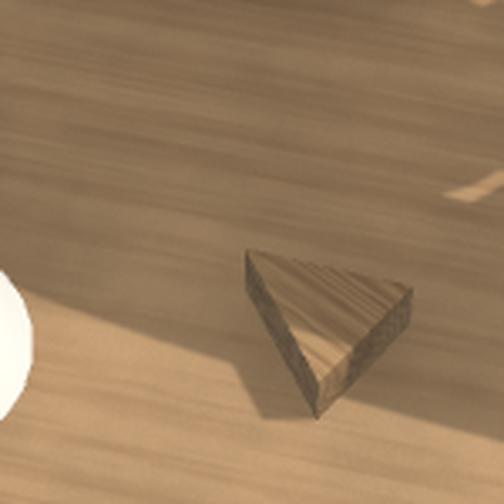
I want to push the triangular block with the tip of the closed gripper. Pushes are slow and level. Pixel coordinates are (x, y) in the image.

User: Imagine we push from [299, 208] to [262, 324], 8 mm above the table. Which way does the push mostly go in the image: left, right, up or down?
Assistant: down

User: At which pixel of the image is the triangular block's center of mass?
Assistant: [324, 324]

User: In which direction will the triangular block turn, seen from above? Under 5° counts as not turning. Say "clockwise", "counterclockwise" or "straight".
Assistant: counterclockwise
